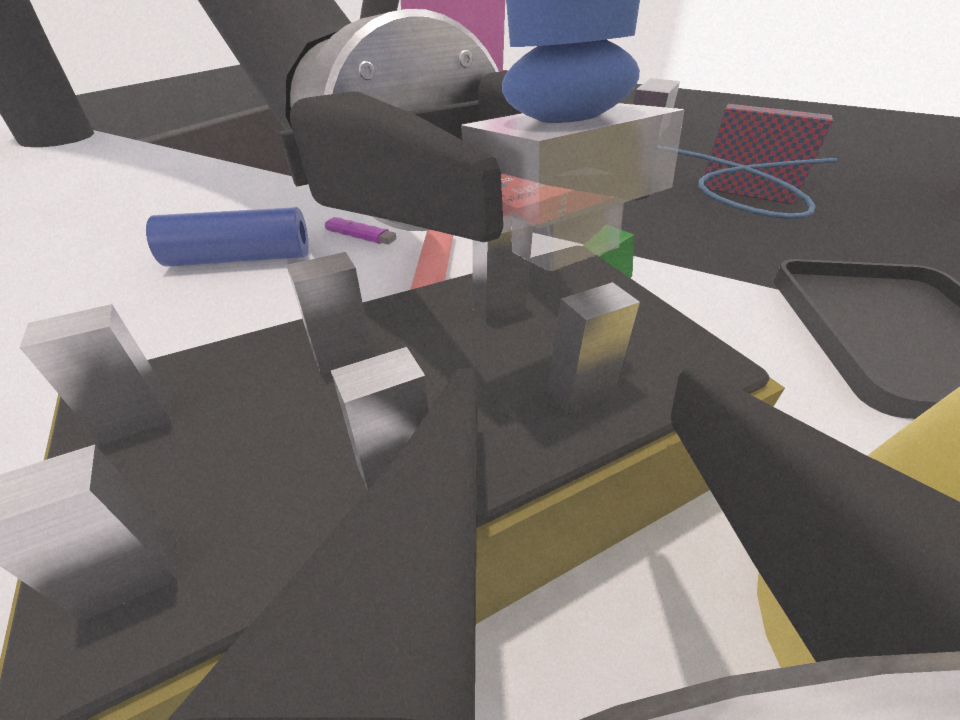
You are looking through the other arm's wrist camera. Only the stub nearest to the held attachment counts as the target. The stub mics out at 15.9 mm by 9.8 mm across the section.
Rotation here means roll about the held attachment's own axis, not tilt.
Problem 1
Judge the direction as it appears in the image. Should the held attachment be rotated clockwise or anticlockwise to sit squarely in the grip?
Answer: clockwise
